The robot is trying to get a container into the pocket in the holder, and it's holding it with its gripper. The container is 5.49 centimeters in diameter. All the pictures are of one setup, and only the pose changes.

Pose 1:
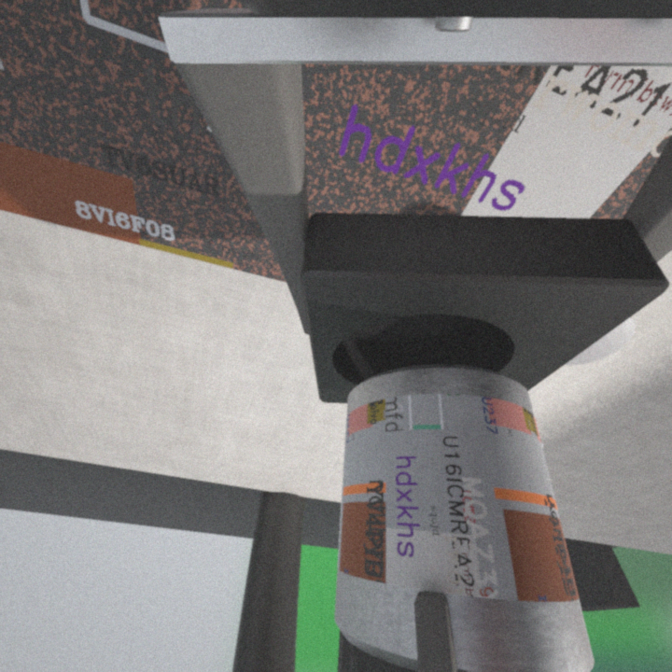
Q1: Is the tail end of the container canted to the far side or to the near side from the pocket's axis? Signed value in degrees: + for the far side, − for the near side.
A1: -0.9
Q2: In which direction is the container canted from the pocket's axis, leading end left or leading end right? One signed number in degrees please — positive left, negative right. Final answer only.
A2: -1.6
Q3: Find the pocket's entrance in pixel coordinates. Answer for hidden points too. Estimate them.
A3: (418, 363)
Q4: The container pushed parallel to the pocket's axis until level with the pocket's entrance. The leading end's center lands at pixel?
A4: (428, 368)
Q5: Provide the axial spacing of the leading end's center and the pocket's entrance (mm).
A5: 11 mm

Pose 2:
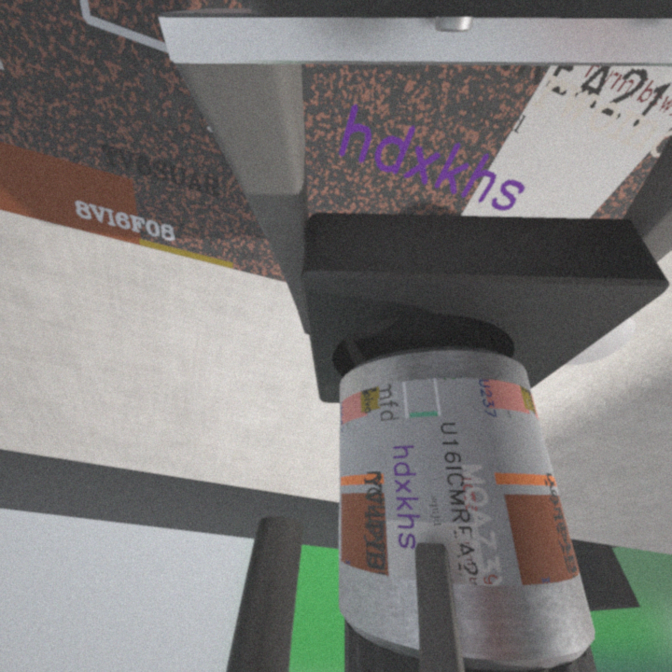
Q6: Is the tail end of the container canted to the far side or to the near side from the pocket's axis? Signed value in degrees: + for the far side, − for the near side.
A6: 4.6
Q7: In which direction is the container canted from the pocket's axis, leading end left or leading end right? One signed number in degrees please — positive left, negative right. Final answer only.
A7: 0.8
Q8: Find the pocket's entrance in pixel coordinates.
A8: (418, 363)
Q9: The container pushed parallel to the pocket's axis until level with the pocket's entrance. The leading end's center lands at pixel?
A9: (424, 360)
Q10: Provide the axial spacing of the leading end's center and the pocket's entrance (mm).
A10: 7 mm
